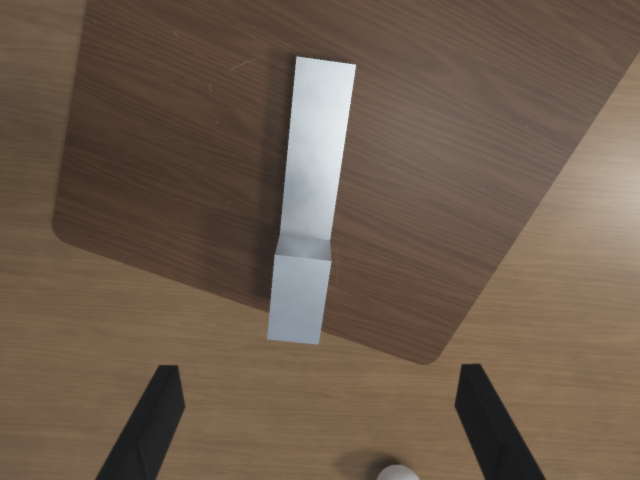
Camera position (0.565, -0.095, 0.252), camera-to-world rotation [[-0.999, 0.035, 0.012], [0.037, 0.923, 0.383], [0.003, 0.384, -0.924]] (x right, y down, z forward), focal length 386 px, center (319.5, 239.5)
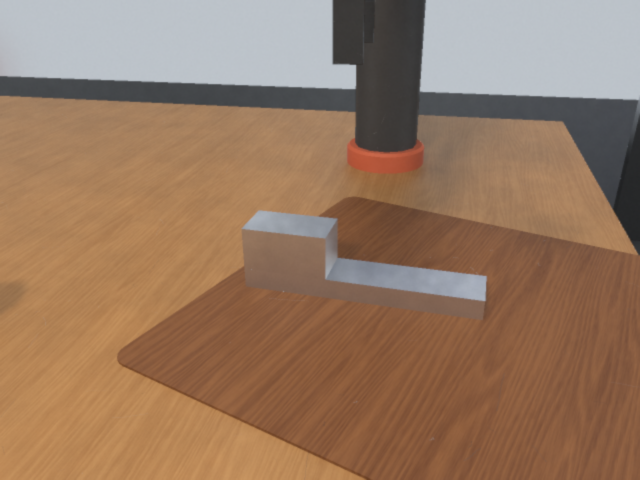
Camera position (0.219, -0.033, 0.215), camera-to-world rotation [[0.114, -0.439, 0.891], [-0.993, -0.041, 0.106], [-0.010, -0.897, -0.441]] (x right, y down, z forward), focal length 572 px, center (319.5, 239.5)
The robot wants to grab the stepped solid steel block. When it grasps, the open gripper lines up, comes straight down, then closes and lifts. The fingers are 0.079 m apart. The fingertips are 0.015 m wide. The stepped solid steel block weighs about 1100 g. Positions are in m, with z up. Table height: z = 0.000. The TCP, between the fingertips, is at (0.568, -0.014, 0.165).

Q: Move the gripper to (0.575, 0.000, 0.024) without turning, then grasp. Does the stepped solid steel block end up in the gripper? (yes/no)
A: yes

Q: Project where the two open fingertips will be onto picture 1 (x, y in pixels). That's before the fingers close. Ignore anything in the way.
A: (246, 240) and (370, 240)

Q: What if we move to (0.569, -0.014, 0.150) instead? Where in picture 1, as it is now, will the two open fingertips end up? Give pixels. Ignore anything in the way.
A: (194, 351) and (438, 350)
